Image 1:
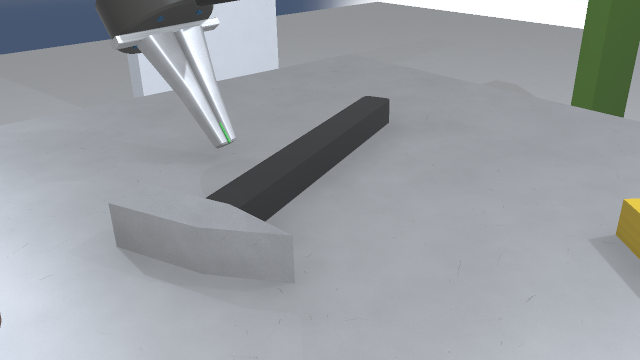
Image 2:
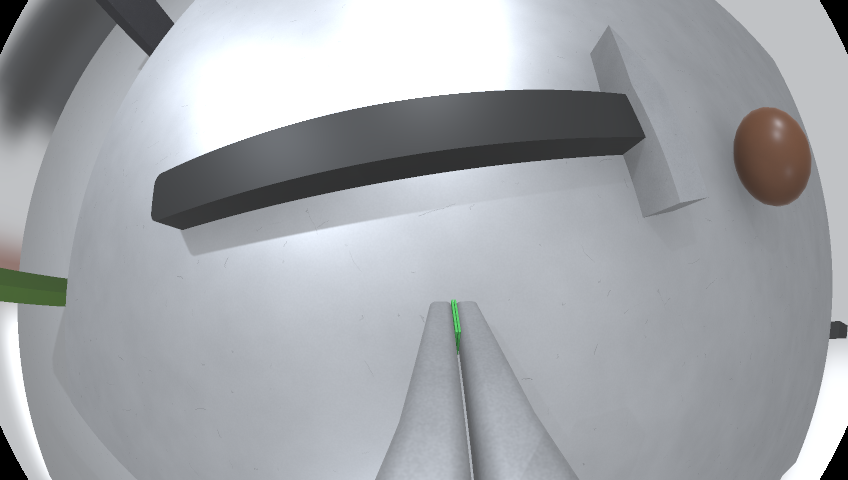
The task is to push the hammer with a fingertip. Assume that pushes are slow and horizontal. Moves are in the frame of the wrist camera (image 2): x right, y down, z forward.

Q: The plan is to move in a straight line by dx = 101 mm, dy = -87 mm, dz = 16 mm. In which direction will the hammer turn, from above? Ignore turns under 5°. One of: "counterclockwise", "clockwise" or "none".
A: none

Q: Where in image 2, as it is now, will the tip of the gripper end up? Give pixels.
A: (639, 117)
